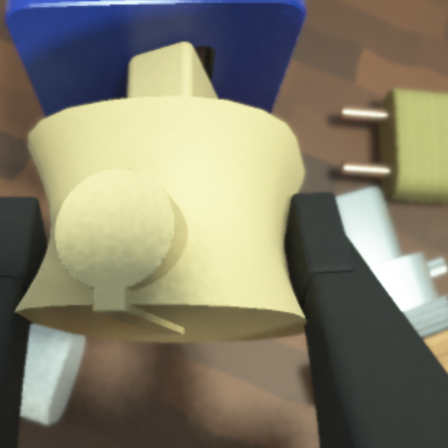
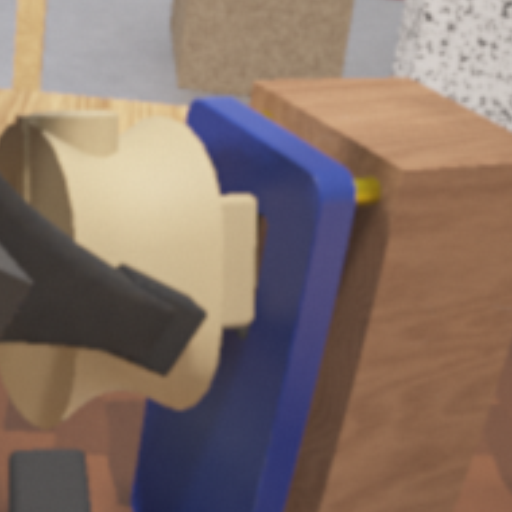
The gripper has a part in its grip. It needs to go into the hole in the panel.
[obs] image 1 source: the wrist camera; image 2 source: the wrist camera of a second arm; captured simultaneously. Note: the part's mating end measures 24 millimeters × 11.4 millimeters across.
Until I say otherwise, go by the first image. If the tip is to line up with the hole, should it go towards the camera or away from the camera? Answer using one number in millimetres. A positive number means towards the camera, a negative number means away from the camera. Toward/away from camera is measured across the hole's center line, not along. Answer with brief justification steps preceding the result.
The first image: tip at [175, 78], hole at [174, 81]
The second image: tip at [238, 256], hole at [238, 267]
Let g be the gap along the axis, d the offset away from the first image's camera, and s the offset to the right in the first image
s ≈ 0.2 mm
In the first image it looks -0.6 mm out along the axis: 0.9 g + 0.44 d = -0.6
In the second image it looks -2.0 mm across the axis (down is positive): 0.87 d + 0.49 s = -2.0
Solving: g = 0.5 mm, d = -2.4 mm
=> -2.4

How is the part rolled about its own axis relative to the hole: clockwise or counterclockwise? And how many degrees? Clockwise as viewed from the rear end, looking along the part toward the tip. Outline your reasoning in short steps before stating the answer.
Across its tip, its midline runs from [144, 81] to [206, 74]
Matched to the hole, that would run from [143, 77] to [207, 78]
So it's rolled about 16° counterclockwise
=> counterclockwise, 16°

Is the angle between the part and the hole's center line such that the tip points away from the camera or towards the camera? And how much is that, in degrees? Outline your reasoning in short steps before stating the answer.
Tip at [175, 78]
30 mm back along its center line: [173, 252]
If it were straight, that would be at [179, 253]
The difference has a component of 0.8 px towards the camera
At about 1.26 px/mm, that's 0.8 / 1.26 = 0.6 mm
Its rear end leans asin(0.6 / 30) = 1° that way, so its tip points away from the camera
=> away, 1°

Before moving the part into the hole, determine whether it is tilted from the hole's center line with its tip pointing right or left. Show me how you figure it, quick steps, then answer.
Tip at [175, 78]
30 mm back along its center line: [173, 252]
If it were straight, that would be at [179, 253]
The difference has a component of 6.5 px left
At about 6.47 px/mm, that's 6.5 / 6.47 = 1.0 mm
Its rear end leans asin(1.0 / 30) = 2° that way, so its tip points right
=> right
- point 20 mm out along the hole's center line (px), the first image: [177, 192]
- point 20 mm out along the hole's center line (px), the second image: [144, 280]
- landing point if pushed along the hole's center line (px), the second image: [241, 255]
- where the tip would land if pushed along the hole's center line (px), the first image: [175, 75]

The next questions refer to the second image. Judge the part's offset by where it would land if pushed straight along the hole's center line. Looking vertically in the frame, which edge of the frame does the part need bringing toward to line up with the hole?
The bottom edge

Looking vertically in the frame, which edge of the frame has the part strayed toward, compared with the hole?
The top edge
